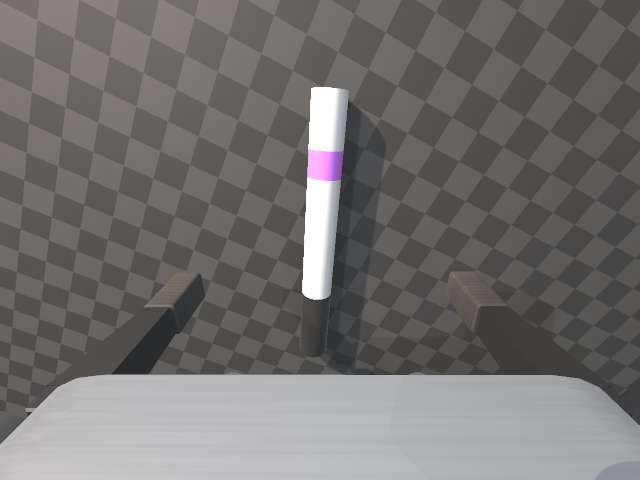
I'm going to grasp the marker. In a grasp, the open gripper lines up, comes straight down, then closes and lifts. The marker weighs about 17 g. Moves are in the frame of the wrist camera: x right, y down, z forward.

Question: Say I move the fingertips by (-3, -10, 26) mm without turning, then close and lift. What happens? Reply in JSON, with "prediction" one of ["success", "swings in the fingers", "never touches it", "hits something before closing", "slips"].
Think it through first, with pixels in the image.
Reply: Open fingertips: (220, 255) and (416, 254)
Their height above the table: 22 mm
Way in: clear.
Between the pads: nothing. They close 6 mm short of it.
Answer: {"prediction": "never touches it"}

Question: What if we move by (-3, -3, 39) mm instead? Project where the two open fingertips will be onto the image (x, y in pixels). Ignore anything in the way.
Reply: (228, 267) and (407, 266)

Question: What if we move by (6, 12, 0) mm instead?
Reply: (219, 317) and (462, 316)
